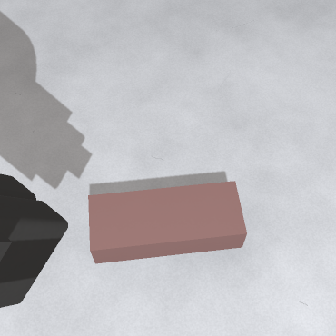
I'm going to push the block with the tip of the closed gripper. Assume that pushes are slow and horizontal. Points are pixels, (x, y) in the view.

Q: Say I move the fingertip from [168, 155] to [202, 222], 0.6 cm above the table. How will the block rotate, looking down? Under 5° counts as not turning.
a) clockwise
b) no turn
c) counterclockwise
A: a
